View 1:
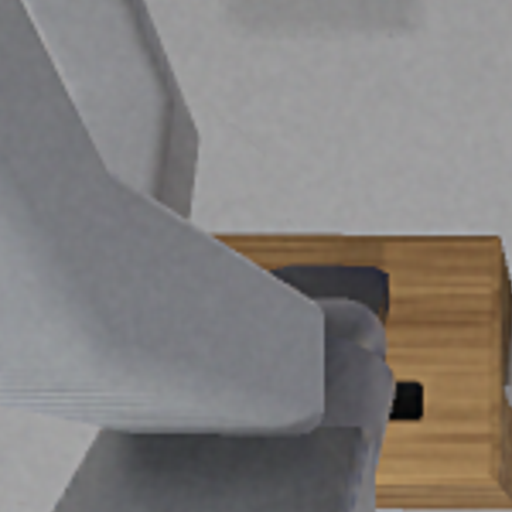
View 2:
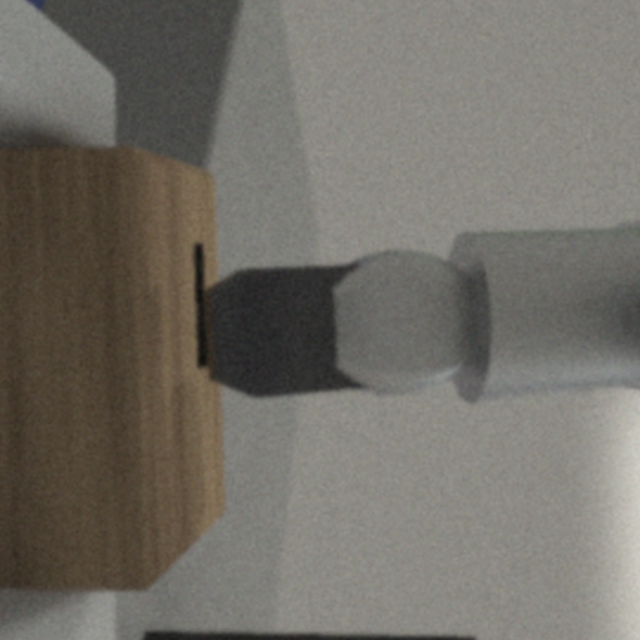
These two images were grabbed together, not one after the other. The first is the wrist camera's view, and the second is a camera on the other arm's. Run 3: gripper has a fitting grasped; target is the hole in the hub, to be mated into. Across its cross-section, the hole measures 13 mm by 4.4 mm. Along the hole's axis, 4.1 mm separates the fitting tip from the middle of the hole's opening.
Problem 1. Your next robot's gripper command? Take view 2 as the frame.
Tilt the fitting's tail end 3 degrees toward the bottom of the picture and 31 degrees to the near side, pivoting on its leading end. Move the fitting 3 mm toward the top of the picture and 12 mm to the far side. Then push it straight in.
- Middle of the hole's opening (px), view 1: (361, 401)
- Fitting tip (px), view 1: (334, 276)
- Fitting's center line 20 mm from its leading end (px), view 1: (306, 349)
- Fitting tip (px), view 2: (209, 335)
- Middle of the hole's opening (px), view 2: (200, 306)
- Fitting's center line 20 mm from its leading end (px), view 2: (403, 322)
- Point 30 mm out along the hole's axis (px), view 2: (492, 302)
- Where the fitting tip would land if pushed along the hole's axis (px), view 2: (166, 336)
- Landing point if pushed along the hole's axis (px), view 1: (341, 284)
